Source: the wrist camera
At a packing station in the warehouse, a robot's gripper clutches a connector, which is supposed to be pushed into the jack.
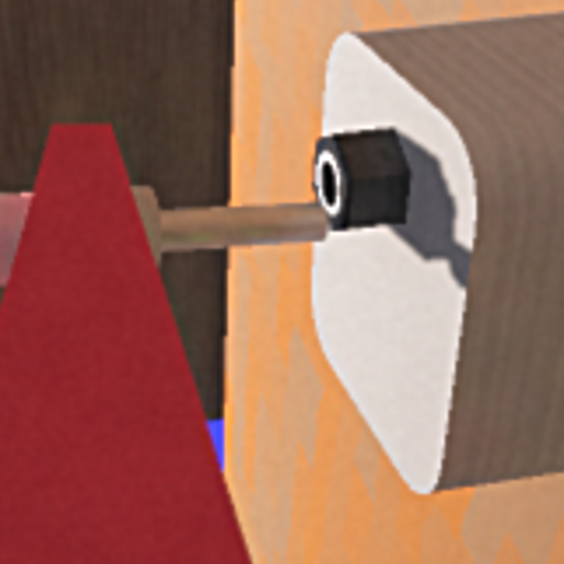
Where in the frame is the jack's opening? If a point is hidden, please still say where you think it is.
(329, 183)
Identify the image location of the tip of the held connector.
(325, 221)
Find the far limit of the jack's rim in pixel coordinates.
(321, 185)
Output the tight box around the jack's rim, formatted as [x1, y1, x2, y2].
[320, 160, 337, 207]
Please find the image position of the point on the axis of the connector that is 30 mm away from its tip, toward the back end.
(27, 238)
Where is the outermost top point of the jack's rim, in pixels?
(326, 160)
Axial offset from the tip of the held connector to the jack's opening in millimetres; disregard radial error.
1 mm
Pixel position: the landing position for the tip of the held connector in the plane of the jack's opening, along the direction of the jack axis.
(337, 220)
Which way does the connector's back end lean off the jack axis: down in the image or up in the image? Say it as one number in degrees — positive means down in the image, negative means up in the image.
-4
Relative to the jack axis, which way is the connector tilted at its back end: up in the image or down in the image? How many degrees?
up, 4°
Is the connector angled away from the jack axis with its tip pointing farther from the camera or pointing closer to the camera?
farther
